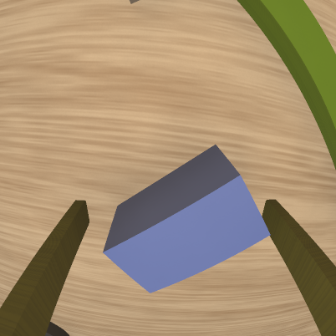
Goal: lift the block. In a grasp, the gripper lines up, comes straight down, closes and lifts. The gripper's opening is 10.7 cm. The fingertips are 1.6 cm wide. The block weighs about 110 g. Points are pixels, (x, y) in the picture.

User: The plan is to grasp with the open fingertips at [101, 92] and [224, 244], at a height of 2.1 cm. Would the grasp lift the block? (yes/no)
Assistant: yes
